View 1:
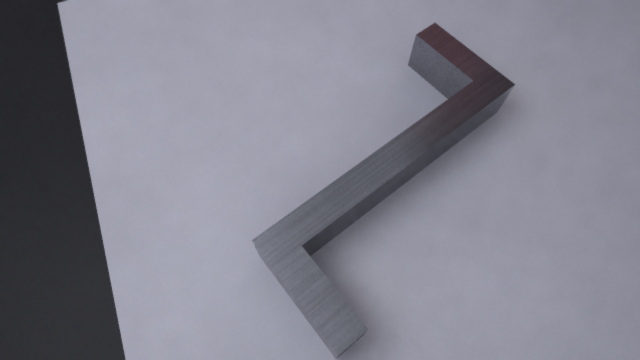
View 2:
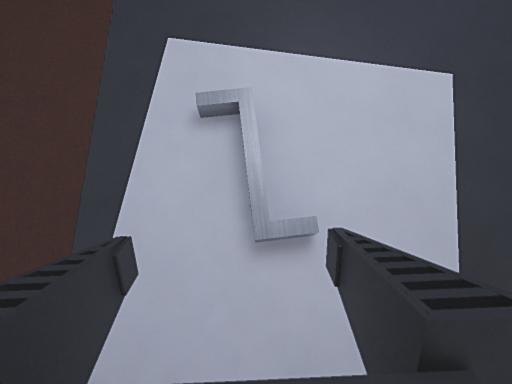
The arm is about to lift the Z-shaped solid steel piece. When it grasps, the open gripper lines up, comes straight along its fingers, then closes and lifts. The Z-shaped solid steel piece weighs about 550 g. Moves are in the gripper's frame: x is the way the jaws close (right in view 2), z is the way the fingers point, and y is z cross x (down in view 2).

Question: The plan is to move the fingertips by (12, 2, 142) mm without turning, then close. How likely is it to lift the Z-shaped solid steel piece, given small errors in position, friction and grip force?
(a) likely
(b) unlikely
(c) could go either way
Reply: c

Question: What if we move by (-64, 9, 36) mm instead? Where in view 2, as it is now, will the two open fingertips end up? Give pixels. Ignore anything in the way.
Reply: (41, 238) and (189, 232)
